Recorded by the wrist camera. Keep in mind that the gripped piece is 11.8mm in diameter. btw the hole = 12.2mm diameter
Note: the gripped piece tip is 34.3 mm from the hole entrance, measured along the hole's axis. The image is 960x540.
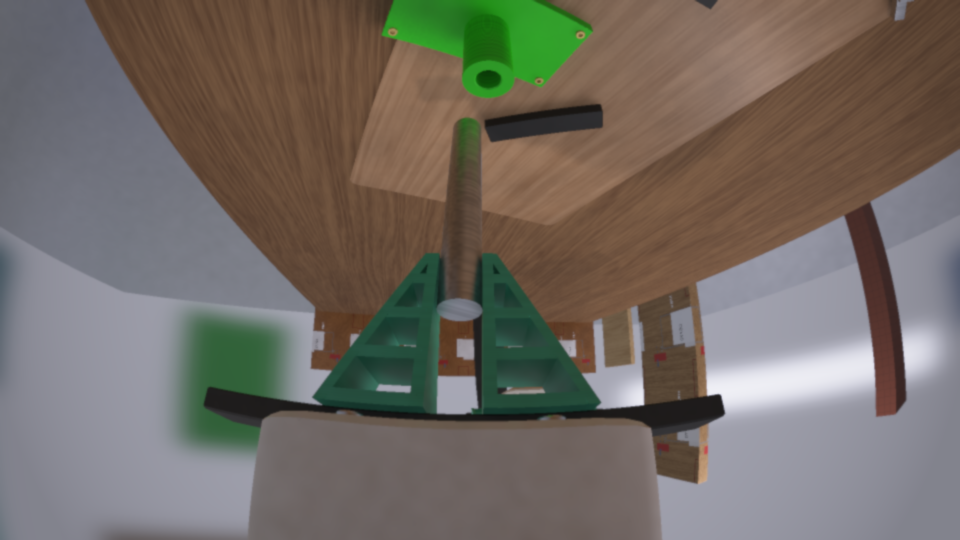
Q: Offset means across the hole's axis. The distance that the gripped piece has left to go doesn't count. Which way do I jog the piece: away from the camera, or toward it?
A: away

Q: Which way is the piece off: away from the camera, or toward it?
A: toward

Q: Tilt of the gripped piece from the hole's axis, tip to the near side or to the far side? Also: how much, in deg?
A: 18° to the far side

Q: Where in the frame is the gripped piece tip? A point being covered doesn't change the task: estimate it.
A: (467,129)

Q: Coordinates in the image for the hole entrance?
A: (488,80)

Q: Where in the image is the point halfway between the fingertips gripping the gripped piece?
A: (461,262)

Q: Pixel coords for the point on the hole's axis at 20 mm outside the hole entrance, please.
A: (489,109)

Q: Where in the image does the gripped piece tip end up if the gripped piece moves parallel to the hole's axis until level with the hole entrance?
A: (468,76)
